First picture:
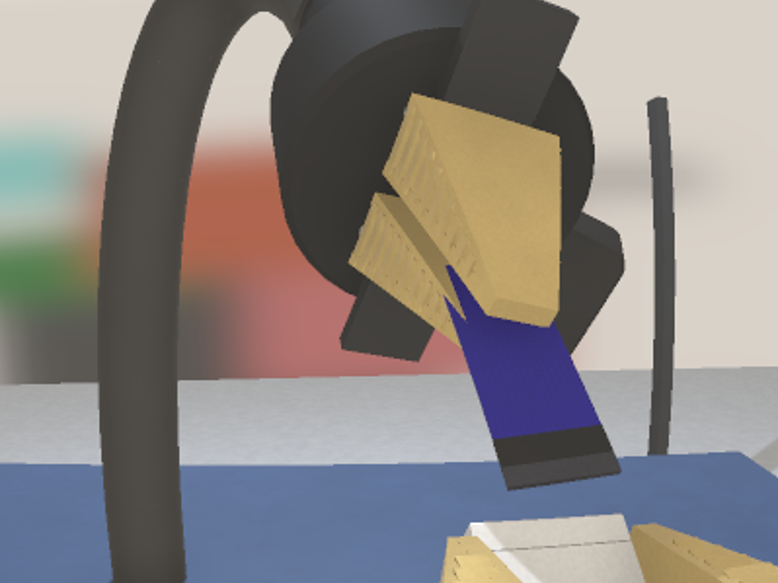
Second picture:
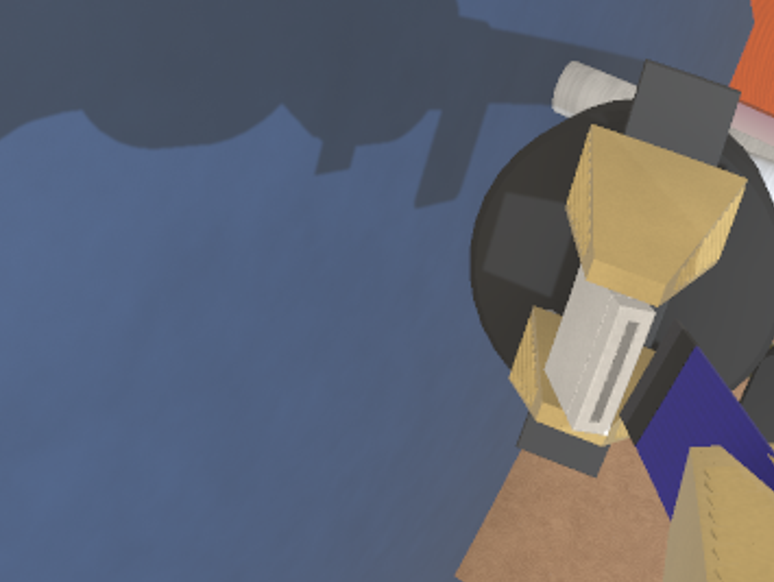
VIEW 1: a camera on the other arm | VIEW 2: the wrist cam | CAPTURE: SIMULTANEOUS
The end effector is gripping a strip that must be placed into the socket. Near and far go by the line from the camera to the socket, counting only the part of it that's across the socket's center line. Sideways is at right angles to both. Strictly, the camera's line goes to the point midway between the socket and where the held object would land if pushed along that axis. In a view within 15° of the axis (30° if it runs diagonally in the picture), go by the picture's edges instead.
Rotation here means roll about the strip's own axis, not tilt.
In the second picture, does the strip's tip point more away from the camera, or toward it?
away
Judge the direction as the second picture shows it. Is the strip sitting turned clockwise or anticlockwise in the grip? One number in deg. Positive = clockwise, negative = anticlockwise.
20.5
